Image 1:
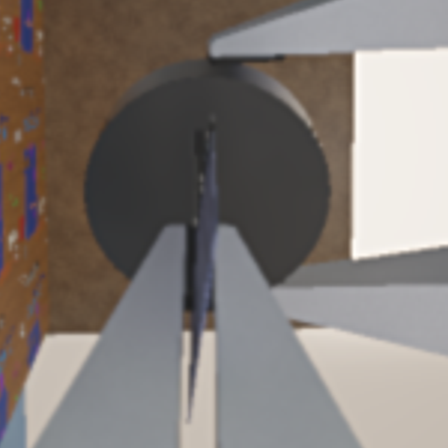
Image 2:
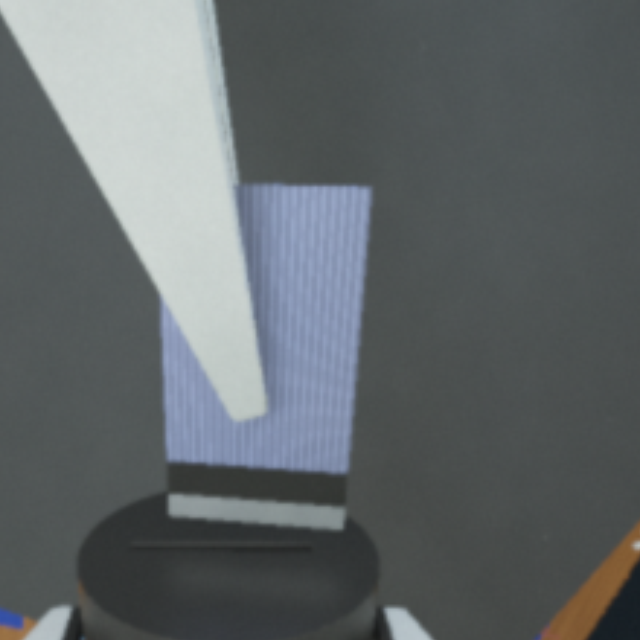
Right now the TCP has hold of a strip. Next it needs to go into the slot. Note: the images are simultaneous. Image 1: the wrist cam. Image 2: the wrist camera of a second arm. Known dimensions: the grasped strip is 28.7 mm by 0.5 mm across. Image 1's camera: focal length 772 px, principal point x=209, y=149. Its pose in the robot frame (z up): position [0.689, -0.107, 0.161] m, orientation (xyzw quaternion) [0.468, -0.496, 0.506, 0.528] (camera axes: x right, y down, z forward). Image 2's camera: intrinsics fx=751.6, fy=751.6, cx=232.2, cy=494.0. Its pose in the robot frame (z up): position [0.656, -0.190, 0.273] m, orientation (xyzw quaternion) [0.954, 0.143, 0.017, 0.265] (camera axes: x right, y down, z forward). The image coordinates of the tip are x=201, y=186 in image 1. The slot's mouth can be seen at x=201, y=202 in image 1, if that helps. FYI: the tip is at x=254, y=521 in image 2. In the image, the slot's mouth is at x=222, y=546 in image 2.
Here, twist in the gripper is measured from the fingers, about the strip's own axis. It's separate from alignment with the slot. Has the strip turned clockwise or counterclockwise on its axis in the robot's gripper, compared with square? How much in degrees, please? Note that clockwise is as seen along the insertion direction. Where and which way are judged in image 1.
7° clockwise
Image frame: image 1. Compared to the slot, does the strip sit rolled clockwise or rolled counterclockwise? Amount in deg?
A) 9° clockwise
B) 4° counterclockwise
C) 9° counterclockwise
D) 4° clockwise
A
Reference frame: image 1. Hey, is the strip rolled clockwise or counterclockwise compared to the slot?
clockwise
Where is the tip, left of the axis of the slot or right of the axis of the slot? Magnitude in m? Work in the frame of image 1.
0.000 m
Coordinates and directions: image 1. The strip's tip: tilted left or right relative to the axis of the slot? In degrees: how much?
0°
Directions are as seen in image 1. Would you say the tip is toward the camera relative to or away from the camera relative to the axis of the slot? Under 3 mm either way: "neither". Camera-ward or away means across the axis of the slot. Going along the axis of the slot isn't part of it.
toward
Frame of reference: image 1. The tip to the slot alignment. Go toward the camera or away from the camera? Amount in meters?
0.005 m away
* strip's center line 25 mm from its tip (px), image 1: x=201, y=244
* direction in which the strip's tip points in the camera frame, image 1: [-0.01, -0.33, 0.95]
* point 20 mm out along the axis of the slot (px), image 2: x=221, y=435
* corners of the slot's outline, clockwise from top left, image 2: x=132, y=543, x=311, y=544, x=312, y=549, x=131, y=549
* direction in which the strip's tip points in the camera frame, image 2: [0.00, 0.89, 0.46]
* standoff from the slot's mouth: 0.005 m
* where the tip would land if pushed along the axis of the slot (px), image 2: x=254, y=547
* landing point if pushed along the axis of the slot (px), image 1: x=201, y=177
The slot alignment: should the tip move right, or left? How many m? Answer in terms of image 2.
0.005 m left
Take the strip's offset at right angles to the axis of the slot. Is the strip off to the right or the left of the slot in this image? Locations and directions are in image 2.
The right
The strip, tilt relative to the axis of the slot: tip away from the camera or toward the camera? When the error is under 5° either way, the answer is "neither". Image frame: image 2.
neither
